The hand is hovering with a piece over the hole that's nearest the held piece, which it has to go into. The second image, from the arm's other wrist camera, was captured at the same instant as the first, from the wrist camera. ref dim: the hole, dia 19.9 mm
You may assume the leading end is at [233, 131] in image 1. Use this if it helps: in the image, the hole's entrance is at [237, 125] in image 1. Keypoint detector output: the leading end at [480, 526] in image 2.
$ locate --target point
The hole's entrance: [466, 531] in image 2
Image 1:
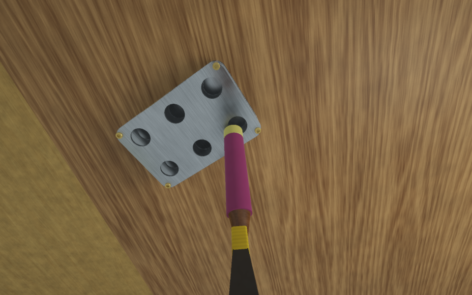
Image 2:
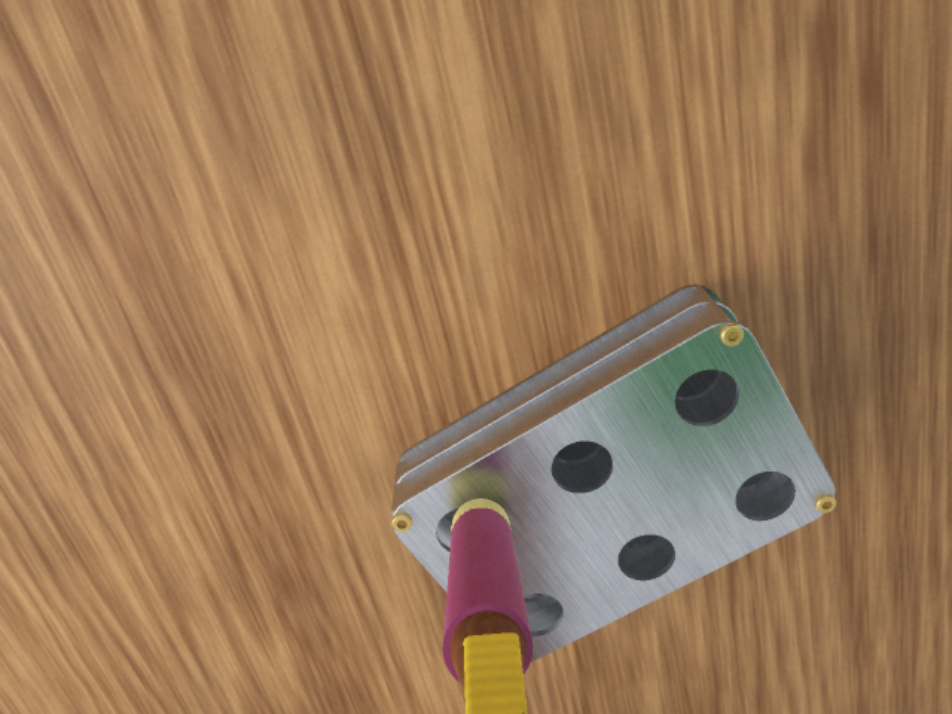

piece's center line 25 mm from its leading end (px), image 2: [482, 550]

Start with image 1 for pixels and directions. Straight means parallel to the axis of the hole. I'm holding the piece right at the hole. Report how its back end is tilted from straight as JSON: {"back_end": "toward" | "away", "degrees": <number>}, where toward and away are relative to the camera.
{"back_end": "away", "degrees": 21.7}

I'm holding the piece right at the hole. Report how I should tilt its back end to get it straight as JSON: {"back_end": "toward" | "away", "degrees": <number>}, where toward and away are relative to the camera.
{"back_end": "toward", "degrees": 21.7}

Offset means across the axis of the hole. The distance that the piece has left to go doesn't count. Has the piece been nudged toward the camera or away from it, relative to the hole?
Away from it
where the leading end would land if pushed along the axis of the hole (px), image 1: [232, 130]
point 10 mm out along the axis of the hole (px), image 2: [466, 551]

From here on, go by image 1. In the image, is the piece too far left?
Yes
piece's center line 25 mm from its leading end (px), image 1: [234, 149]
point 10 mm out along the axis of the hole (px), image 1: [238, 129]
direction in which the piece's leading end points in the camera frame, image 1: [-0.06, -0.73, 0.69]
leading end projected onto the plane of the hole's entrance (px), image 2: [480, 520]
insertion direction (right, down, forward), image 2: [-0.04, -0.42, 0.91]
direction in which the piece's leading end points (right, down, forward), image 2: [-0.02, -0.06, 1.00]

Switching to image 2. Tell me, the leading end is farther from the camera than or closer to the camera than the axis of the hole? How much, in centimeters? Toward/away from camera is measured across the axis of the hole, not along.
0.4 cm closer

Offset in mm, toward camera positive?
4 mm

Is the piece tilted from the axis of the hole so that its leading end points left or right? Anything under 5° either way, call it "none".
none

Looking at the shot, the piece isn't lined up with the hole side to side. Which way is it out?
Right

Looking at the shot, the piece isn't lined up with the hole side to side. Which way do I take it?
Left
